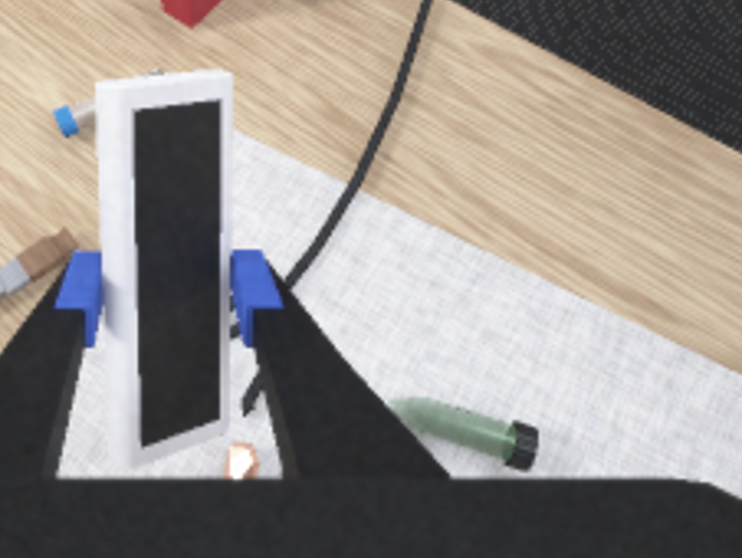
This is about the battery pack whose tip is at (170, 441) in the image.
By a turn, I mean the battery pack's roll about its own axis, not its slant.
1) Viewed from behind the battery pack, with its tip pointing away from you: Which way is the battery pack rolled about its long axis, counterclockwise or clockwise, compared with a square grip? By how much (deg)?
31° counterclockwise

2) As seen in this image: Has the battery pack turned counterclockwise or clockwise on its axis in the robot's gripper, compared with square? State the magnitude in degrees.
31° counterclockwise
